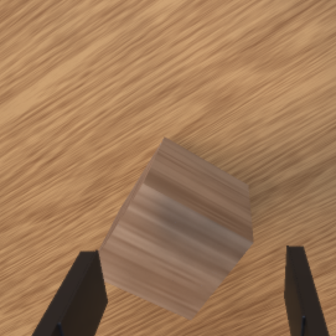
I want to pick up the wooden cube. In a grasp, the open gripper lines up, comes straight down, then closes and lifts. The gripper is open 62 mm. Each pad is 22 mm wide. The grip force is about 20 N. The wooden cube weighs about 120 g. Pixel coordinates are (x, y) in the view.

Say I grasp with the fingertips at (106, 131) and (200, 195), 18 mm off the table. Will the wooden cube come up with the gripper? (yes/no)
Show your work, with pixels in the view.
Way in: a finger hits the wooden cube at (208, 222).
Answer: no
